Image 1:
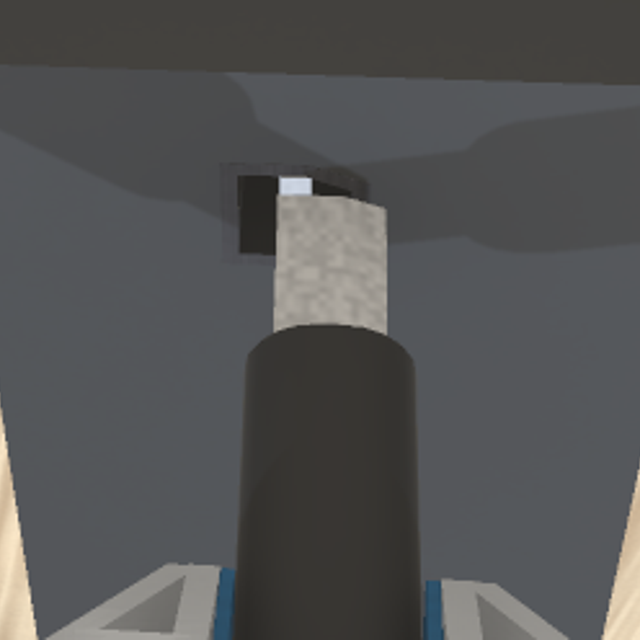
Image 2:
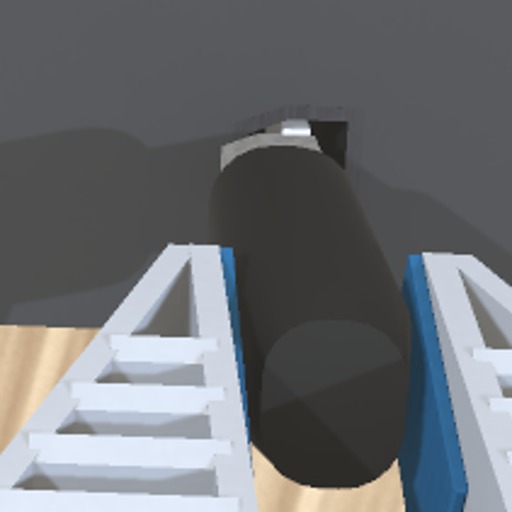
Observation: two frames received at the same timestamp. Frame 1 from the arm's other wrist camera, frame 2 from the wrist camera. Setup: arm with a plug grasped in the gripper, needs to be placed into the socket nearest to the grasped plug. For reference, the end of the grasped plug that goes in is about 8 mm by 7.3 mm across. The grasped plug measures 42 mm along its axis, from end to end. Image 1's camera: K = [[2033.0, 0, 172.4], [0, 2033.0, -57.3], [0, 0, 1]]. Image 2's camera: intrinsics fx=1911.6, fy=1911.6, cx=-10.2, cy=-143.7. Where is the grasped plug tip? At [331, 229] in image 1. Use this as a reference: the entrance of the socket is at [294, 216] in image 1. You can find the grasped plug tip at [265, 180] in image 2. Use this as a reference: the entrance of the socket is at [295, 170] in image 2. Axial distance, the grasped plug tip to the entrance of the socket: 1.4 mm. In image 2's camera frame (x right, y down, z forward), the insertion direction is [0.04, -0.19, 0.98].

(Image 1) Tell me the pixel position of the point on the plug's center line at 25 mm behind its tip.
[327, 565]
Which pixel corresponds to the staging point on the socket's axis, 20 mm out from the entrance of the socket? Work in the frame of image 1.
[284, 466]
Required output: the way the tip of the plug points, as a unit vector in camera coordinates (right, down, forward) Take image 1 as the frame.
[0.06, -0.71, 0.70]
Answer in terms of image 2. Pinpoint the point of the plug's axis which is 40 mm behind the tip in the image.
[328, 390]
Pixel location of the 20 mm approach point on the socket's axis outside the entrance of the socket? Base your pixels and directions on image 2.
[329, 269]
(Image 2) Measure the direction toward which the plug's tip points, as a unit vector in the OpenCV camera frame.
[0.05, -0.14, 0.99]
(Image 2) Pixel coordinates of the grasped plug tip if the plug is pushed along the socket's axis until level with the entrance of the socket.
[263, 174]
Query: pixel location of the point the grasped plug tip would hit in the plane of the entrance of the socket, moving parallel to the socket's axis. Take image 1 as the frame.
[331, 213]
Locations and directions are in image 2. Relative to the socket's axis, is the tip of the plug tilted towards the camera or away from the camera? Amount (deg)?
away, 3°
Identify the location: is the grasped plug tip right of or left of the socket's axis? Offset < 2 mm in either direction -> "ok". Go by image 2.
left
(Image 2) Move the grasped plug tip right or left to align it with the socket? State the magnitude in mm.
right, 2.6 mm
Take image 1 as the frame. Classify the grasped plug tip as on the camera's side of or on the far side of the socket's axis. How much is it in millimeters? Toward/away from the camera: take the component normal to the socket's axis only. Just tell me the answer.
camera's side, 0.5 mm
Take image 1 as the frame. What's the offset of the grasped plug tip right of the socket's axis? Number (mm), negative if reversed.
2.5
